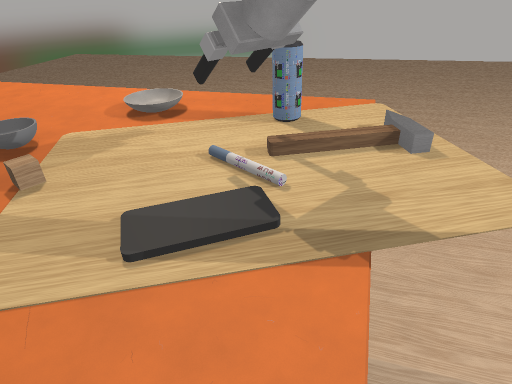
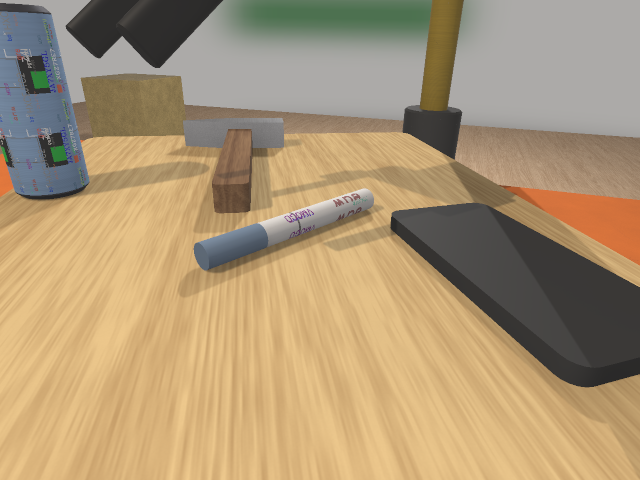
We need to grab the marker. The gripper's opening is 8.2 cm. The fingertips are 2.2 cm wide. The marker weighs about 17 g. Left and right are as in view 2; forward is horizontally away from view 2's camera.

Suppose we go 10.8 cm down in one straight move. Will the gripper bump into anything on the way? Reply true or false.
true
